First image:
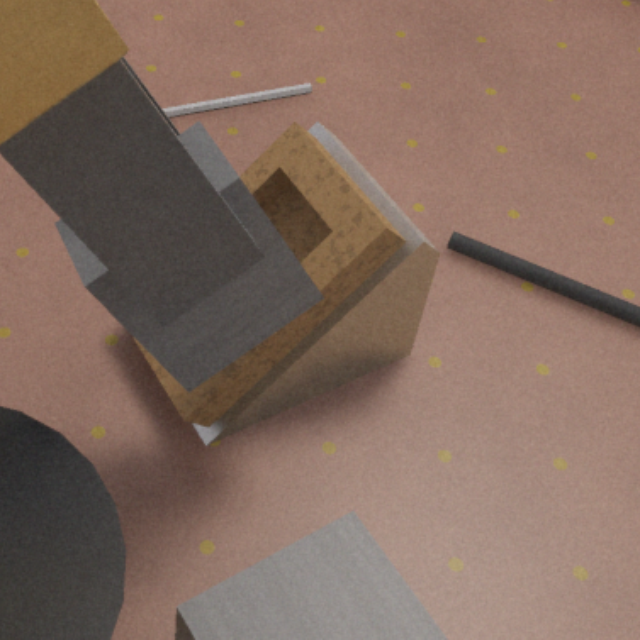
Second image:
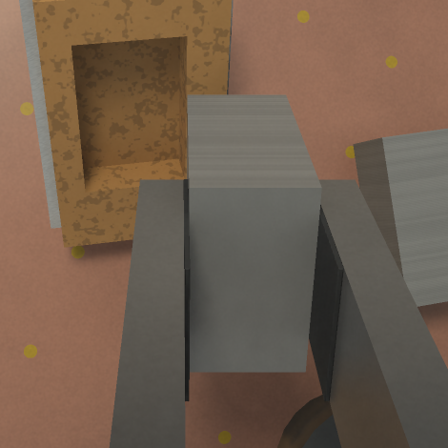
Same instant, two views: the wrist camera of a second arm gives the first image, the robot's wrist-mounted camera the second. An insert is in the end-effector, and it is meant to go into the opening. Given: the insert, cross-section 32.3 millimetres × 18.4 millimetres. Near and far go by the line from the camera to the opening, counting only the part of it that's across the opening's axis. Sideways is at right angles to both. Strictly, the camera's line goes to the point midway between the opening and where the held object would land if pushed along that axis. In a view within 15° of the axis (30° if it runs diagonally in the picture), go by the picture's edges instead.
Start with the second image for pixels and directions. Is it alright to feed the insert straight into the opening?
No. Tilt the insert's rear end 6 degrees right and 16 degrees away from the camera, pivoting on its leading end. Move the insert 16.2 mm left and 9.6 mm towards the camera. Then push it straight in.

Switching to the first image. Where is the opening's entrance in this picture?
(247, 254)

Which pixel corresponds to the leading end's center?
(237, 314)

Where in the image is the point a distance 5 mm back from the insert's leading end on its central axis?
(227, 302)

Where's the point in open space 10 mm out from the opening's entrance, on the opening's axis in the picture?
(223, 241)

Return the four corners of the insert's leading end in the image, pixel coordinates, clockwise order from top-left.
(156, 330), (284, 241), (324, 298), (188, 392)

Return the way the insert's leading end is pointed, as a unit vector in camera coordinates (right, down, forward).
[0.43, 0.56, 0.70]

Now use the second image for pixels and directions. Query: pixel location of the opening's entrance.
(133, 119)

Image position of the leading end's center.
(233, 173)

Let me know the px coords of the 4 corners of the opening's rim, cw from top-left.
(71, 45), (187, 36), (185, 181), (85, 192)

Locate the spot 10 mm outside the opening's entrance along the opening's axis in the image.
(139, 148)

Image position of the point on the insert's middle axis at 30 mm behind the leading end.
(246, 253)

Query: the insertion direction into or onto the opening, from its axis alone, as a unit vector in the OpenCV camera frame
[-0.17, -0.62, 0.77]

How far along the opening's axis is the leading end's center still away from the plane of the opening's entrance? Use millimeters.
13.5 mm

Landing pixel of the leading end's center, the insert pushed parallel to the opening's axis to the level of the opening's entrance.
(219, 133)

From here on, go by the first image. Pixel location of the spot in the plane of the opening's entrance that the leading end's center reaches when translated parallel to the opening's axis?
(271, 330)

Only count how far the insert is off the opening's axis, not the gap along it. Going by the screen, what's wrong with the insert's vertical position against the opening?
It's low

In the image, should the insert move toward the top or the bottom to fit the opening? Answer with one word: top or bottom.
top
